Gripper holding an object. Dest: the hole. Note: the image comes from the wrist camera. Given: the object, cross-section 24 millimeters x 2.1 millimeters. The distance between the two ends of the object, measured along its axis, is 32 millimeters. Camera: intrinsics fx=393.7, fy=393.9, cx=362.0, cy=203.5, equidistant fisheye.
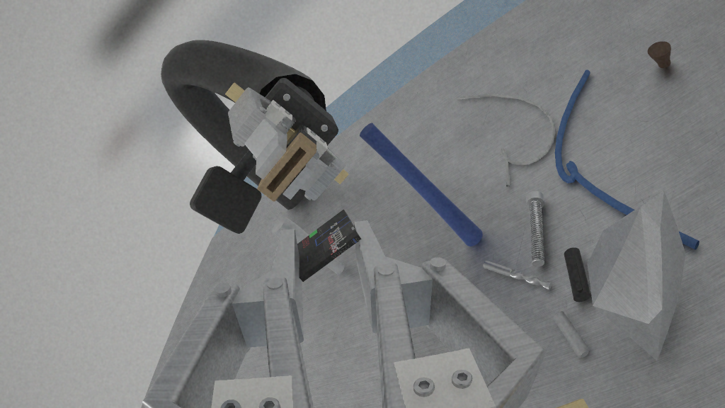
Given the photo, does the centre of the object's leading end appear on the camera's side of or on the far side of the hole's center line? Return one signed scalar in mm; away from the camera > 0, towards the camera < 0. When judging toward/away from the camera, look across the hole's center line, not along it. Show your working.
Leading end at (321, 228), hole at (286, 170)
Gap along the axis ≈ 35.8 mm
Pushed straight in, it lands at (320, 198)
Its miss has a component of 24.4 px away from the camera
Scale that way ≈ 1.99 px/mm
Offset = 24.4 / 1.99 = 12.3 mm
Answer: 12.3

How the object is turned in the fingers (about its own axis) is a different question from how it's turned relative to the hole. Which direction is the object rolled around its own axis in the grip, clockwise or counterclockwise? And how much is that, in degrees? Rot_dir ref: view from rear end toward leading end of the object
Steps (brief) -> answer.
Across its leading end, its midline runs from (297, 246) to (345, 211)
Square in the fingers, that would run from (291, 232) to (350, 224)
So it's rolled about 30° counterclockwise
Answer: counterclockwise, 30°

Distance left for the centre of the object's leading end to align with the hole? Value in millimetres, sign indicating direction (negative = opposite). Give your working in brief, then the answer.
Leading end at (321, 228), hole at (286, 170)
Gap along the axis ≈ 35.8 mm
Pushed straight in, it lands at (320, 198)
Its miss has a component of 37.0 px right
Scale that way ≈ 2.08 px/mm
Offset = 37.0 / 2.08 = 17.8 mm
Answer: 17.8

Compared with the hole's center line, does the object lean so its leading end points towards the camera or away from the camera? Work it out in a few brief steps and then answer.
Leading end at (321, 228)
30 mm back along its center line: (329, 256)
If it were straight, that would be at (322, 265)
The difference has a component of 9.5 px towards the camera
At about 2.65 px/mm, that's 9.5 / 2.65 = 3.6 mm
Its rear end leans asin(3.6 / 30) = 7° that way, so its leading end points away from the camera
Answer: away

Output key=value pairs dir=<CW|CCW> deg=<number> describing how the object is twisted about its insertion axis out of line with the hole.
dir=CW deg=14

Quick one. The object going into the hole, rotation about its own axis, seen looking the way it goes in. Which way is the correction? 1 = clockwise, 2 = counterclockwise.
2
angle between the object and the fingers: 14°
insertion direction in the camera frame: [-0.11, -0.35, 0.93]
